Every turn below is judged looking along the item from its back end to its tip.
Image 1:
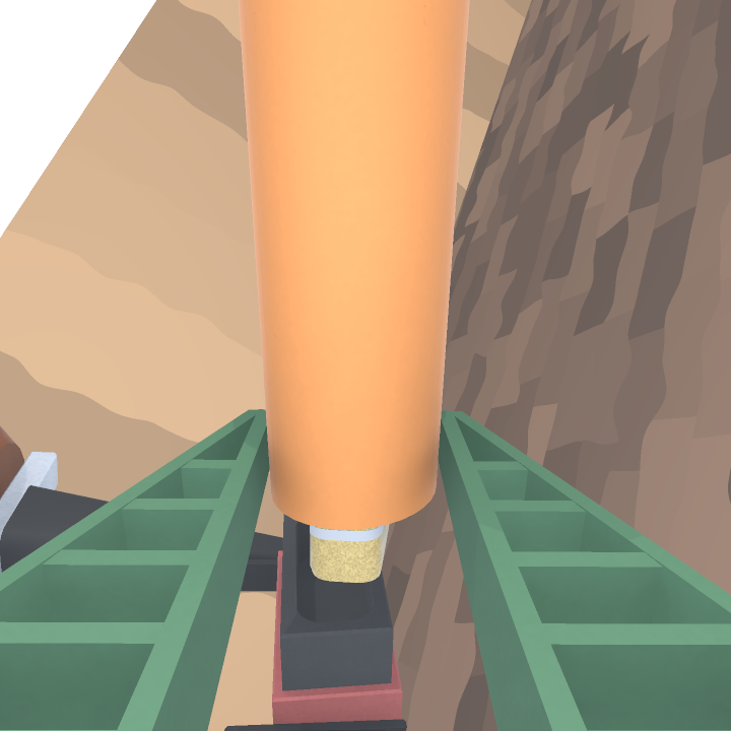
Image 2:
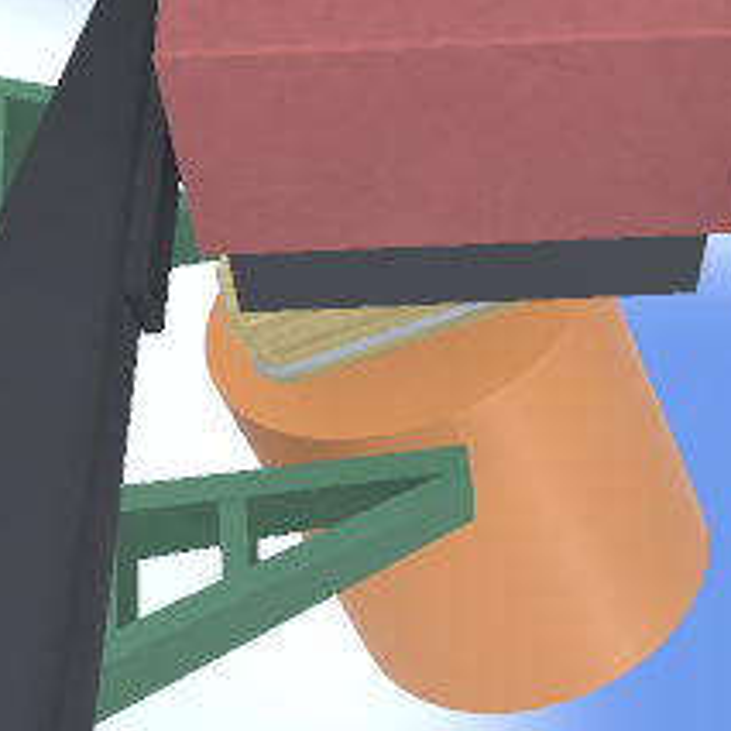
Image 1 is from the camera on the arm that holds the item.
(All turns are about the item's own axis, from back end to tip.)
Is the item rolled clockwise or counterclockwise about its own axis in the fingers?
Clockwise

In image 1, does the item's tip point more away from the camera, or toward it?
Away
